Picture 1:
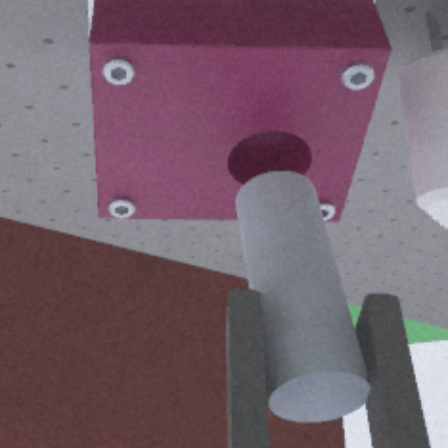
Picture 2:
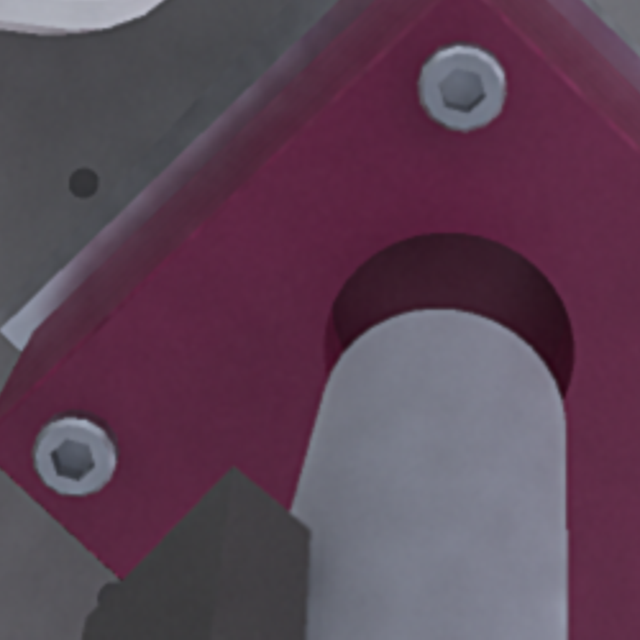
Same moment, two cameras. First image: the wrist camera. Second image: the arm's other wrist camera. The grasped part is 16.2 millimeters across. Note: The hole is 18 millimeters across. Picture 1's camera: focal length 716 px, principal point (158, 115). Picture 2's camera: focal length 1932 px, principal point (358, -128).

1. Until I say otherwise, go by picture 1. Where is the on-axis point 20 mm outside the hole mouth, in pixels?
(280, 237)

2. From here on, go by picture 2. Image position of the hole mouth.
(448, 351)

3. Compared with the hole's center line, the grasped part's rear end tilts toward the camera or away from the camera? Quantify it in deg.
Toward, 1.0°

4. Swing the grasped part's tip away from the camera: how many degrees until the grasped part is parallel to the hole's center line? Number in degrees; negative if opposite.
-1.0

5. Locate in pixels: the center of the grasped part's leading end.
(442, 425)

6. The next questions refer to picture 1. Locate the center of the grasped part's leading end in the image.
(275, 199)

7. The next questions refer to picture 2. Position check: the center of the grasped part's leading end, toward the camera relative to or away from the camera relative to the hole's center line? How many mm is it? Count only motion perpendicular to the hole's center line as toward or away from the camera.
Away, 0.4 mm

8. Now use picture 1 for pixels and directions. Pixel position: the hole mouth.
(269, 161)

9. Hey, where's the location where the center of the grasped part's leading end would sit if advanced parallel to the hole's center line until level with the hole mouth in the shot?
(269, 159)

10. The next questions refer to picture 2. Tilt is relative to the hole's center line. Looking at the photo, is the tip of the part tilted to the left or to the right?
To the right.

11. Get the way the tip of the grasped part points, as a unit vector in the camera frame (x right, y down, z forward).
[0.10, -0.16, 0.98]

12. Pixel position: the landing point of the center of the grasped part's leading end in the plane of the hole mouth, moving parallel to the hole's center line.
(443, 356)

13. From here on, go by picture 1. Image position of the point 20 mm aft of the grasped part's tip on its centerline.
(294, 282)

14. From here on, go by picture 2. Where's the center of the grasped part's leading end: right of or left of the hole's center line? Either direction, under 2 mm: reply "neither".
neither

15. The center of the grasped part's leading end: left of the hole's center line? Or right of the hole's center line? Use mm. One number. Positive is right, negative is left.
-0.4

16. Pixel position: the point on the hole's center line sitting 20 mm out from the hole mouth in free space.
(447, 487)
